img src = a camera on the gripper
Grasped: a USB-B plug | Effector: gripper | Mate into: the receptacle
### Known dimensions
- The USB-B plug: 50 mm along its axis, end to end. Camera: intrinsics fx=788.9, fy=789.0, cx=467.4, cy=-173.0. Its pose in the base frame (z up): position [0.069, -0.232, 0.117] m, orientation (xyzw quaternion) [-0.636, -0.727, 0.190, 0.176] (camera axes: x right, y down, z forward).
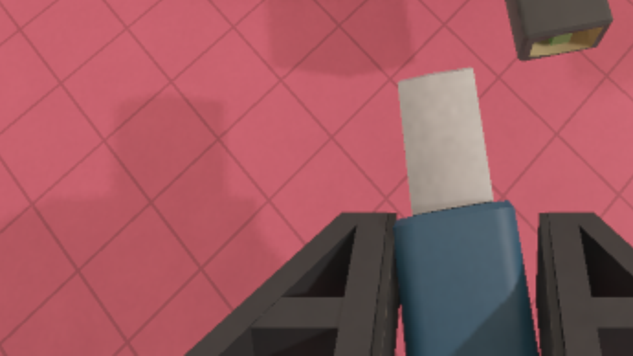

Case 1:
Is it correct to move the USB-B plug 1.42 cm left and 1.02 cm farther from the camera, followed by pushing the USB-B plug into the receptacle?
Not yet. That move goes the wrong way. Swing the USB-B plug's rear end 2.2° right, pivoting on its tip. Move the USB-B plug 1.42 cm right and 1.02 cm farther from the camera. Then guide it straight in.
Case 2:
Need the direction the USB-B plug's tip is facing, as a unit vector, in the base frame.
[-0.96, -0.28, 0.02]
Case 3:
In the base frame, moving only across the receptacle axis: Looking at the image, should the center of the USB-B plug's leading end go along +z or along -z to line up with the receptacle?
-z
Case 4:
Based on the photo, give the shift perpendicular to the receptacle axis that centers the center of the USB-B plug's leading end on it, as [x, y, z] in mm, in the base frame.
[-4.8, 14.4, -8.6]
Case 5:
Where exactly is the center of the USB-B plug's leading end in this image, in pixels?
(435, 80)
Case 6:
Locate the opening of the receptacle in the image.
(564, 43)
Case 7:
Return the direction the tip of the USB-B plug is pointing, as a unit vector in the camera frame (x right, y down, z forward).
[-0.15, -0.87, 0.47]
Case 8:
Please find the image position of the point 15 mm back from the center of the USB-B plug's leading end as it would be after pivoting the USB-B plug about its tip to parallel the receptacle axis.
(463, 248)
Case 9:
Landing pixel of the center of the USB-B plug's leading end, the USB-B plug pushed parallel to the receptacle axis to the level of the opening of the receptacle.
(430, 48)
